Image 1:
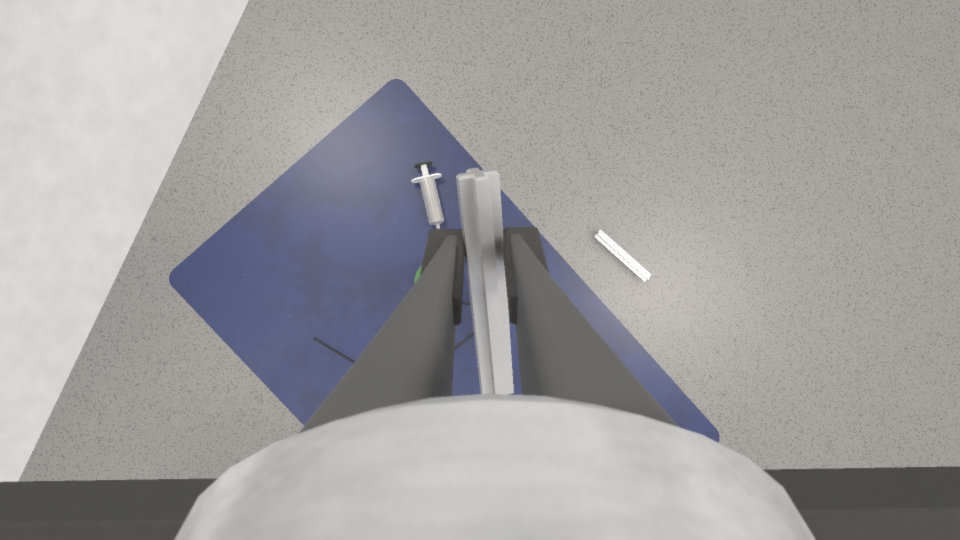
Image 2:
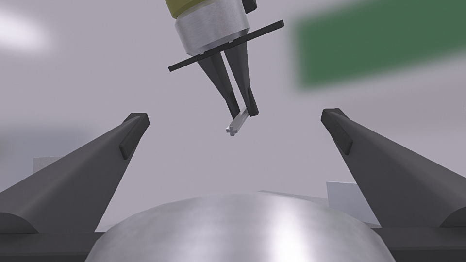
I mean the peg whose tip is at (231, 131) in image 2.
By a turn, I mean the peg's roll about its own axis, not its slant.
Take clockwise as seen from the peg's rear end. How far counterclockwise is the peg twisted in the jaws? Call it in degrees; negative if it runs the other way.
14
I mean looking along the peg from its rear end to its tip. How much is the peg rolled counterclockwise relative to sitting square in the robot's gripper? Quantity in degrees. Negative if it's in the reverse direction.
14
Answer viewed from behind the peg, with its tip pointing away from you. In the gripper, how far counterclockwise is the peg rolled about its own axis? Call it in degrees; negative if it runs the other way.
14
